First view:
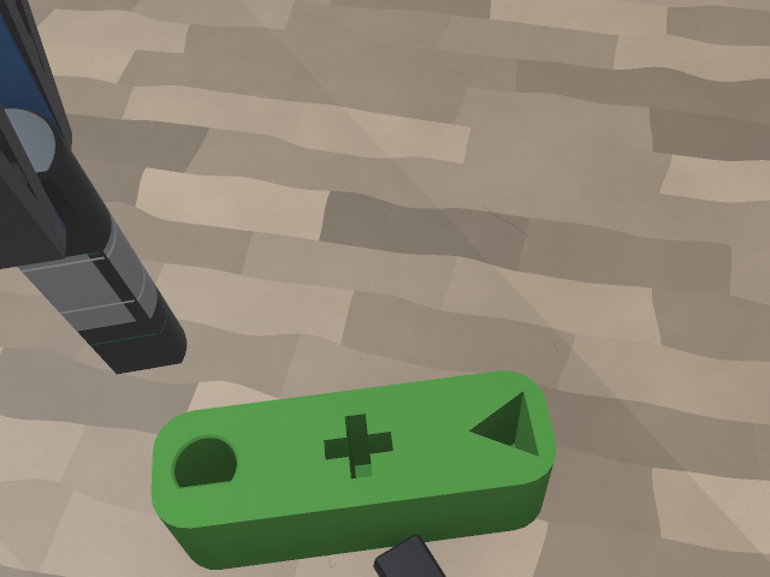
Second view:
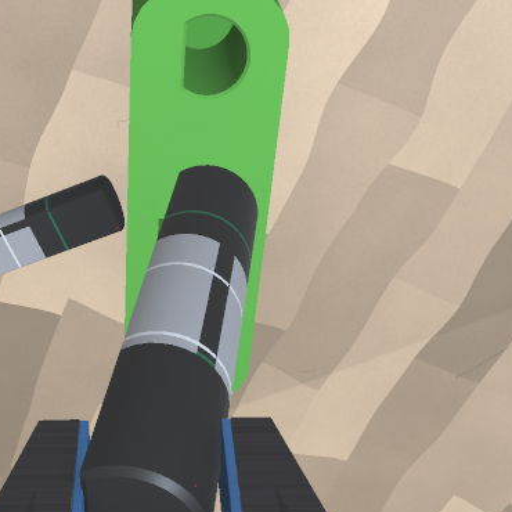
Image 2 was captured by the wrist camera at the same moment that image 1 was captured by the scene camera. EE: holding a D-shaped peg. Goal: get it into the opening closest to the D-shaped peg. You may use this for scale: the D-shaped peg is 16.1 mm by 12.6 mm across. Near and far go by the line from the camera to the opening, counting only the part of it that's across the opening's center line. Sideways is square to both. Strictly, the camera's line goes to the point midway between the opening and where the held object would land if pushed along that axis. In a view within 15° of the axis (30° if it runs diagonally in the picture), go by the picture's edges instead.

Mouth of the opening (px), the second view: (208, 57)
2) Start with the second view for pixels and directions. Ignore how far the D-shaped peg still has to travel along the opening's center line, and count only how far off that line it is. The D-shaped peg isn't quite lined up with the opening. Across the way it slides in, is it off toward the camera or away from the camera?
away
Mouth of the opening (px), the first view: (205, 465)
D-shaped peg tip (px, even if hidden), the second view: (207, 210)
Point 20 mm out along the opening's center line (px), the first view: (187, 434)
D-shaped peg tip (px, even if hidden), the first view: (148, 349)
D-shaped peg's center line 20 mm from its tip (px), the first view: (118, 310)
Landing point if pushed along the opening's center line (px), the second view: (190, 73)
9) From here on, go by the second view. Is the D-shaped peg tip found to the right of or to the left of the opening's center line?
Left
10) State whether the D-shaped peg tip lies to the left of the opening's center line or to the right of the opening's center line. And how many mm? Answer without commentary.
4 mm left
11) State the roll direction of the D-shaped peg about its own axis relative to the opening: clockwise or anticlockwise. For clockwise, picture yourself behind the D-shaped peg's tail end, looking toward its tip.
Anticlockwise
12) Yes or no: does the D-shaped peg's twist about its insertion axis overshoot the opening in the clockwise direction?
No
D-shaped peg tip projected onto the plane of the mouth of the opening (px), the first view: (217, 476)
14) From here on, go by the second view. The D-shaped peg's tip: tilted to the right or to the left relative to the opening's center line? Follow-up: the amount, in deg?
9° right
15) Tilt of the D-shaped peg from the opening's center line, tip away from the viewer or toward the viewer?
Away
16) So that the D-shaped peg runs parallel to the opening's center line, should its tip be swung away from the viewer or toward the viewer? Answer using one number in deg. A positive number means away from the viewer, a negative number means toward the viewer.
-2
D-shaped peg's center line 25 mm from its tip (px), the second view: (187, 290)
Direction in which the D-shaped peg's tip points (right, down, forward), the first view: [0.03, 0.43, 0.90]
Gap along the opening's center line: 67 mm
